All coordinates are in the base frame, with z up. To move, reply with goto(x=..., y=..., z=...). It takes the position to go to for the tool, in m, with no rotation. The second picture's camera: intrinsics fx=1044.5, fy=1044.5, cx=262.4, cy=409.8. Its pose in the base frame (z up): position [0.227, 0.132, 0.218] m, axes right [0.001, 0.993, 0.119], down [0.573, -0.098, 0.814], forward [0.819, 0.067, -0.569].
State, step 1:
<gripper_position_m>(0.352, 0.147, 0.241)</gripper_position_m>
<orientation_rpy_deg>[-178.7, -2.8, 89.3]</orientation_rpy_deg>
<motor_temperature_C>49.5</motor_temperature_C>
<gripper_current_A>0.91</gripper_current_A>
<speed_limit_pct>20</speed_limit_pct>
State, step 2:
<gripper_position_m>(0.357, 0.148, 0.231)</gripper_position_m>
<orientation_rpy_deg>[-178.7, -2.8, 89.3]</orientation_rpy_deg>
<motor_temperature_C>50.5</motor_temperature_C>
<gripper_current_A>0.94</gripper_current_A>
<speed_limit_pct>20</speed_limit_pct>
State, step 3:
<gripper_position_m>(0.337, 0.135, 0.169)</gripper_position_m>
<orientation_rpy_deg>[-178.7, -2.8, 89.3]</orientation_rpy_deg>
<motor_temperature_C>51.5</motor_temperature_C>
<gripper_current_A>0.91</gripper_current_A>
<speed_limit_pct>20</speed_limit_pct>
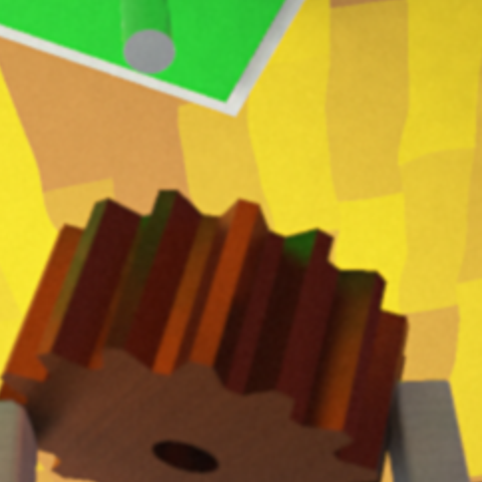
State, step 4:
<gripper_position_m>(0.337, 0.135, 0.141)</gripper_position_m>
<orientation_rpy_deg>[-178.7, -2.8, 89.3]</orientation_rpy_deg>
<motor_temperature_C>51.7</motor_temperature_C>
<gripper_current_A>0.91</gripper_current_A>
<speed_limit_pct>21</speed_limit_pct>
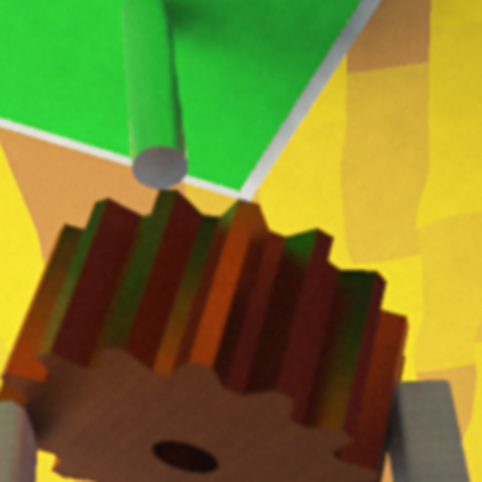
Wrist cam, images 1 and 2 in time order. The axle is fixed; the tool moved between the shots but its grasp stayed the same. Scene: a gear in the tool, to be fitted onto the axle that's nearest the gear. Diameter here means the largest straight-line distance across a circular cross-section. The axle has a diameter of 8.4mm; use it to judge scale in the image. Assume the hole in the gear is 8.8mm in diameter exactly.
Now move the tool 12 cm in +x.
goto(x=0.457, y=0.135, z=0.141)
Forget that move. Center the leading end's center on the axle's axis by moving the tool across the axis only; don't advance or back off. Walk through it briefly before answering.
Now at (0.337, 0.135, 0.141)
Move by (-0.001, -0.007, 0.000)
x: 0.337 - 0.001 = 0.336
y: 0.135 - 0.007 = 0.128
z: 0.141 + 0.000 = 0.141
Answer: goto(x=0.336, y=0.128, z=0.141)
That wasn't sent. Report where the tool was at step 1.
(0.352, 0.147, 0.241)
